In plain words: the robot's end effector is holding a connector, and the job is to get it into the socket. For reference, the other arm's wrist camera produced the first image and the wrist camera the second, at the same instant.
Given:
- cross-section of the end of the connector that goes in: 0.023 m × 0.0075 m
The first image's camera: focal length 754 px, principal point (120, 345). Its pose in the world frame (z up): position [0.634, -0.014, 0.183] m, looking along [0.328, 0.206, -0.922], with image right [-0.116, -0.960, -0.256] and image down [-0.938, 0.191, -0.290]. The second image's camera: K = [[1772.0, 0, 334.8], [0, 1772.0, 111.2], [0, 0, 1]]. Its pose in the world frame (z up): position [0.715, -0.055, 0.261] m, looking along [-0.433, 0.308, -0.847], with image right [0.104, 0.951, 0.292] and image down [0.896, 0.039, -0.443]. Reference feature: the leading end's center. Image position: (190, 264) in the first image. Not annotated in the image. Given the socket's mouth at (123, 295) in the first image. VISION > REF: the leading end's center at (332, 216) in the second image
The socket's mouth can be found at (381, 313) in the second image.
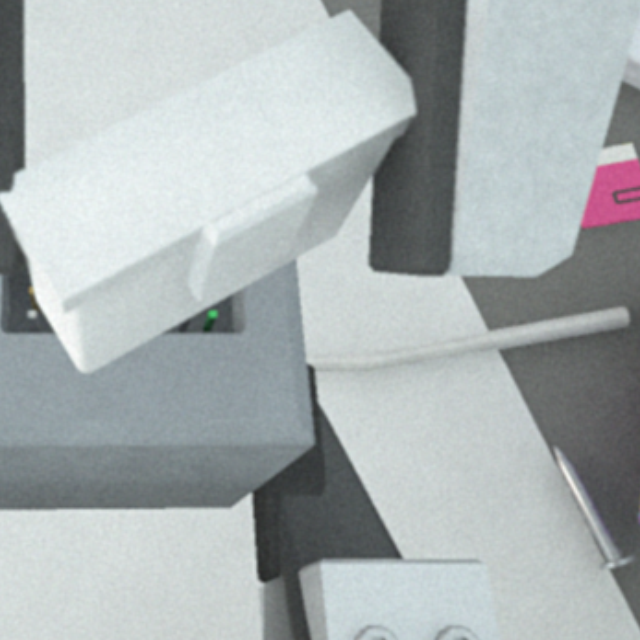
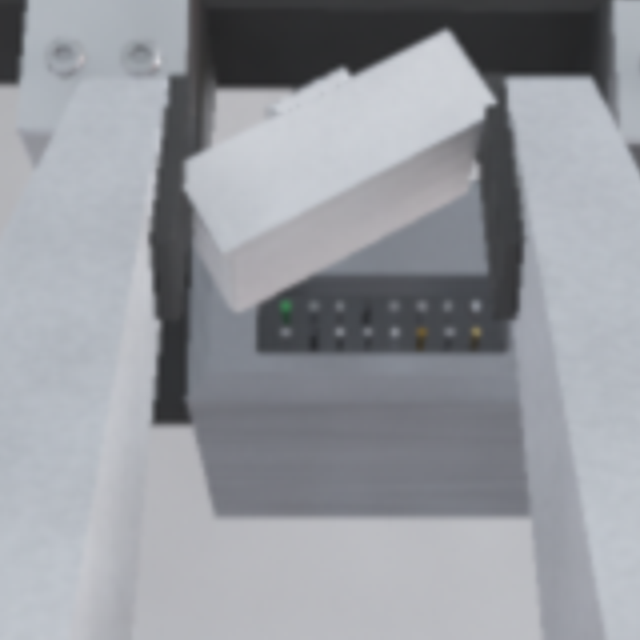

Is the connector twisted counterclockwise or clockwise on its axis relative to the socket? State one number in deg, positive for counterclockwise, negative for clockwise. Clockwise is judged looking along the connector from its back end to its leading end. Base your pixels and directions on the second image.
30
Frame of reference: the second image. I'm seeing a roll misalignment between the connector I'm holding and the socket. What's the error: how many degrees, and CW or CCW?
30° CCW
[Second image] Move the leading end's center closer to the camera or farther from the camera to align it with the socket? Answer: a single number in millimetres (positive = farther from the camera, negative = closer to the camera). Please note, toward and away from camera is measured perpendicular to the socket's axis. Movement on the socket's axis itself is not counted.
-3
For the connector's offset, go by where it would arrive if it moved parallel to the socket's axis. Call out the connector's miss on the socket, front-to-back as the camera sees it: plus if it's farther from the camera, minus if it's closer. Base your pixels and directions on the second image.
+3 mm
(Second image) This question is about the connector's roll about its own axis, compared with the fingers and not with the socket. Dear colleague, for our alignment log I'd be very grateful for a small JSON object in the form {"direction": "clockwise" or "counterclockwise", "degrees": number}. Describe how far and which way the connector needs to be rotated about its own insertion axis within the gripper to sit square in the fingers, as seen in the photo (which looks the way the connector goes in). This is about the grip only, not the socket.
{"direction": "clockwise", "degrees": 30}
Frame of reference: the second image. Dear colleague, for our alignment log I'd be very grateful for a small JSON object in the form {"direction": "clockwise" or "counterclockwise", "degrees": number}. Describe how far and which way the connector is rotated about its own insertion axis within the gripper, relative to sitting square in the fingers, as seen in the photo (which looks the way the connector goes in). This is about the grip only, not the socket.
{"direction": "counterclockwise", "degrees": 30}
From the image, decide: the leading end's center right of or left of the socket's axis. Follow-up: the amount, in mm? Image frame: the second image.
left, 5 mm
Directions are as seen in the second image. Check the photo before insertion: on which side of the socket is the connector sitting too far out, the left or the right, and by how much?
The left, 5 mm
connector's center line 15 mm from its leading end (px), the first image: (215, 151)
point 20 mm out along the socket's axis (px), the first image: (133, 184)
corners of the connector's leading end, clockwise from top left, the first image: (33, 295), (286, 162), (341, 234), (83, 377)
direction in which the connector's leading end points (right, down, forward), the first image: [-0.01, 0.33, 0.94]
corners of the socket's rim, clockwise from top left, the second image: (255, 273), (507, 273), (510, 354), (253, 353)
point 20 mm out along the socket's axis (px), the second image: (389, 231)
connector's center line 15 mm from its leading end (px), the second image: (338, 142)
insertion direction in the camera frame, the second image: [-0.01, 0.44, 0.90]
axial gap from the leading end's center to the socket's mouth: 14 mm
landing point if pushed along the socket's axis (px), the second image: (332, 276)
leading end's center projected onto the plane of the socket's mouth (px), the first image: (171, 330)
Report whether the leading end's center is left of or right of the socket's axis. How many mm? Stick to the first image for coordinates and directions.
right, 5 mm
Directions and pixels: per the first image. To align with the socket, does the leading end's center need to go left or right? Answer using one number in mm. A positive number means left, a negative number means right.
5
